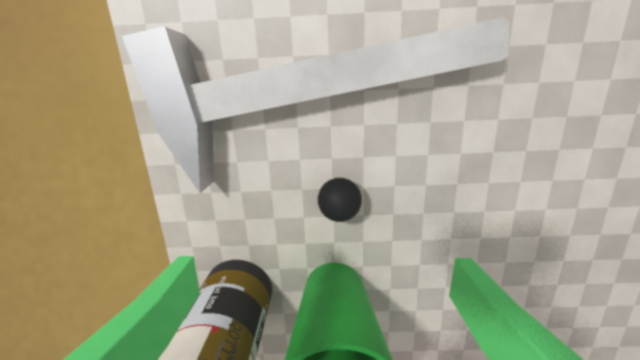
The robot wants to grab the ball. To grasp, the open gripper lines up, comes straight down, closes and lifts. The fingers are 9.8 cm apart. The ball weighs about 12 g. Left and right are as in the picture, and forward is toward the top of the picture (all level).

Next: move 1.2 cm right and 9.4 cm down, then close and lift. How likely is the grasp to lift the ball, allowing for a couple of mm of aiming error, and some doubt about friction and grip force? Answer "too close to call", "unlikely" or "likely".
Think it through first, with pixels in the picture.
Open fingertips: (271, 192) and (411, 192)
Their height above the table: 2.9 cm
Way in: clear.
The fingers overlap it by 0.4 cm from their tips.
They meet a corner or a slope.
That's too steep for friction to hold.
Answer: unlikely
